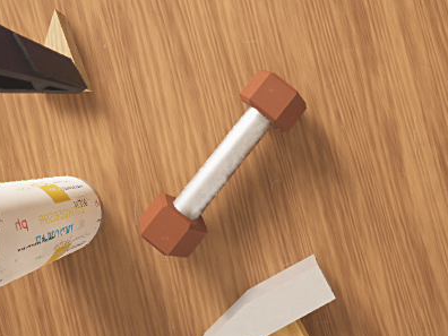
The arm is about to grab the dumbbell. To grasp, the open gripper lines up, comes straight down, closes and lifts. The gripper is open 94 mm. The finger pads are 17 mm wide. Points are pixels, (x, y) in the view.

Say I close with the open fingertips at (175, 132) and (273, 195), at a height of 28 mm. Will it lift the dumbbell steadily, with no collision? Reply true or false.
false
